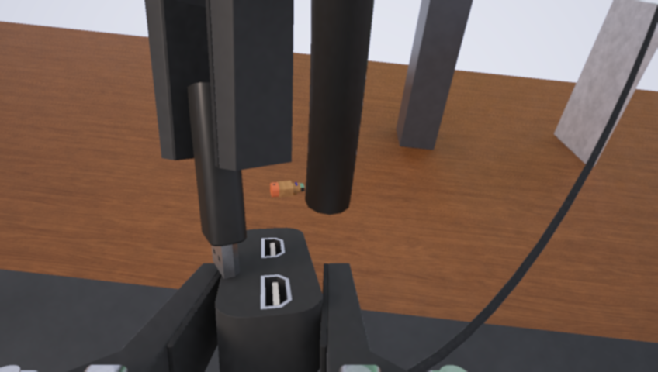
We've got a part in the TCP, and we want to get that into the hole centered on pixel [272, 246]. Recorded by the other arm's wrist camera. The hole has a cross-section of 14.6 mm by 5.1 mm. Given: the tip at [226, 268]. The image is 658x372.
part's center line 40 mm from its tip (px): [212, 116]
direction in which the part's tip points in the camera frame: [0.04, 0.98, 0.18]
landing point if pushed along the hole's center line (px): [226, 269]

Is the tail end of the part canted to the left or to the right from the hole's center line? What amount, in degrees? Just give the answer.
left, 2 degrees

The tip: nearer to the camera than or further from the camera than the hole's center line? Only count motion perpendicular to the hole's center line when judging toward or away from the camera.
nearer

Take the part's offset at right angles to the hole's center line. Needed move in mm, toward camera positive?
-14.1 mm

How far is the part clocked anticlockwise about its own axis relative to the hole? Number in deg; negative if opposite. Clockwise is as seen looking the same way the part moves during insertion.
18
